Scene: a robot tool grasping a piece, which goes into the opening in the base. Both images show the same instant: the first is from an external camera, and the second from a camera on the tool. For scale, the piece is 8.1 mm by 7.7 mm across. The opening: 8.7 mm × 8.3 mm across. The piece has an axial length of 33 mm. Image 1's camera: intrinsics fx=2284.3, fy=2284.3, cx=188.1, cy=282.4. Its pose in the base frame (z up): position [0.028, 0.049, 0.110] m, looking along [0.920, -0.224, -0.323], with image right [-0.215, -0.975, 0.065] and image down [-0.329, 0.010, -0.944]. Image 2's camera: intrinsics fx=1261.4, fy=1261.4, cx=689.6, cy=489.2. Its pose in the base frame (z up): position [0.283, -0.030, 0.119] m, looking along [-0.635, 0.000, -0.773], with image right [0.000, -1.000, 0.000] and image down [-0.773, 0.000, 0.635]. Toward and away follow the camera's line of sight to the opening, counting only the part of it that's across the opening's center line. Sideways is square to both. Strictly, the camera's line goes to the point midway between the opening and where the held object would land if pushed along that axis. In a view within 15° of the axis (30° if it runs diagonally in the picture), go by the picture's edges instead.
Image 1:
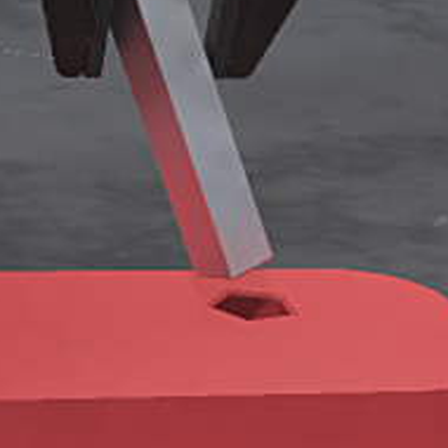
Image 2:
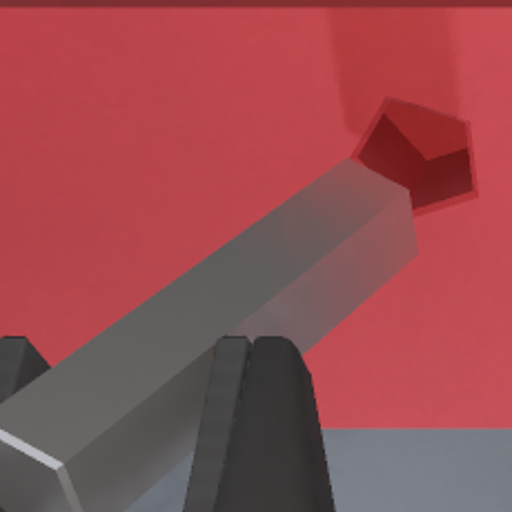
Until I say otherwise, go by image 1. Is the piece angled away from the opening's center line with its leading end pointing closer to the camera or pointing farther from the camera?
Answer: Farther
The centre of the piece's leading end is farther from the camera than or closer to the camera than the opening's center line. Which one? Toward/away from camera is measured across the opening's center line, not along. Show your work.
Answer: Image 1: leading end at (236, 263), opening at (252, 304)
Image 2: leading end at (374, 211), opening at (418, 159)
Let g be the gap along the axis, d the offset away from image 1's camera, and s the offset to the right in image 1
s ≈ -2.0 mm
In image 1 it looks 4.1 mm out along the axis: 0.94 g + 0.33 d = 4.1
In image 2 it looks 4.6 mm out along the axis: 0.46 g - 0.87 d - 0.17 s = 4.6
Solving: g = 5.1 mm, d = -2.2 mm
Final answer: Closer
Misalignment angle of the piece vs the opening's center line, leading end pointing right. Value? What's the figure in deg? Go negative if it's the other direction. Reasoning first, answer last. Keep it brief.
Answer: Leading end at (236, 263)
20 mm back along its center line: (175, 85)
If it were straight, that would be at (250, 71)
The difference has a component of 73.4 px left
At about 10.15 px/mm, that's 73.4 / 10.15 = 7.2 mm
Its back end leans asin(7.2 / 20) = 21° that way, so its leading end points right
Final answer: 21
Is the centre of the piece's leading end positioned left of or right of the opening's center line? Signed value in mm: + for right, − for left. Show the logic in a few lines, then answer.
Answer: Leading end at (236, 263), opening at (252, 304)
Gap along the axis ≈ 5.1 mm
Pushed straight in, it lands at (232, 310)
Its miss has a component of 19.0 px left
Scale that way ≈ 9.73 px/mm
Offset = 19.0 / 9.73 = 2.0 mm
Final answer: -2.0
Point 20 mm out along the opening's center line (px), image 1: (266, 117)
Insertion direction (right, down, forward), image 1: [-0.06, 0.94, 0.32]
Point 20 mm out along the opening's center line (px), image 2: (363, 301)
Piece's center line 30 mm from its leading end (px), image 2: (67, 454)
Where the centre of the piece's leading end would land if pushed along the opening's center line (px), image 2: (387, 180)
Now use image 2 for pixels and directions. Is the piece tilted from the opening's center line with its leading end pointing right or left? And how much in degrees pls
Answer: Right, 19°
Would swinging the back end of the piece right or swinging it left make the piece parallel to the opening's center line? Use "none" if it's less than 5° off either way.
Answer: Right
